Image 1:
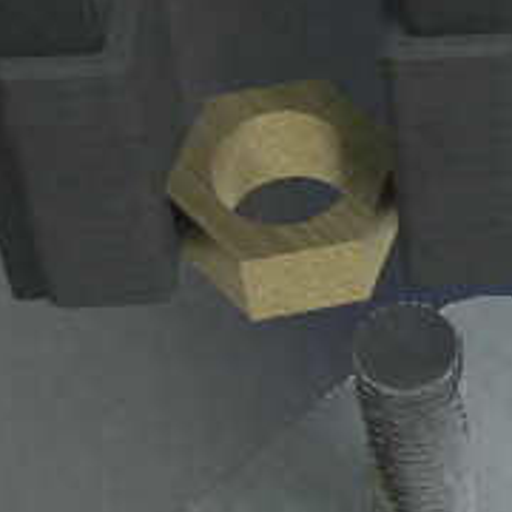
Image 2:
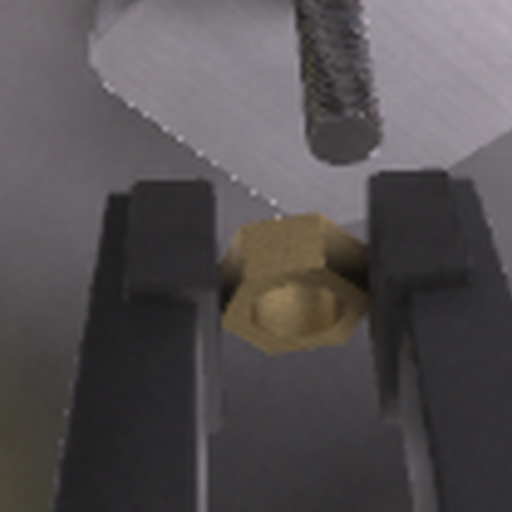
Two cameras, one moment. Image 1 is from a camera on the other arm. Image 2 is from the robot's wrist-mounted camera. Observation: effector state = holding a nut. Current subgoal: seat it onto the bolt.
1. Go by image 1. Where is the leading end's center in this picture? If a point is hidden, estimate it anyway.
[293, 231]

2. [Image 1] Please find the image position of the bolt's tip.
[406, 345]

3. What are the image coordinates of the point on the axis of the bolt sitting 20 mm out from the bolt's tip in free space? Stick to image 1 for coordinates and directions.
[385, 166]

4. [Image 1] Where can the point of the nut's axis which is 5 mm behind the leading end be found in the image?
[285, 184]

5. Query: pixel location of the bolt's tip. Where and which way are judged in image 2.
[345, 142]

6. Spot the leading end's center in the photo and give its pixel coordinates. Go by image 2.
[291, 255]

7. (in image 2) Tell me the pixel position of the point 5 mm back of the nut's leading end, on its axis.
[295, 297]

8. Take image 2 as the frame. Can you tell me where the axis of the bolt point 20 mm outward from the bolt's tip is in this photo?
[362, 292]

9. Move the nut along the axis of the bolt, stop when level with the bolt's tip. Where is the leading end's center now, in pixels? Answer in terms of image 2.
[283, 148]

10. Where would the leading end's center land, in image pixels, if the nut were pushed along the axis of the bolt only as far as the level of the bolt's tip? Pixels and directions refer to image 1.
[316, 356]
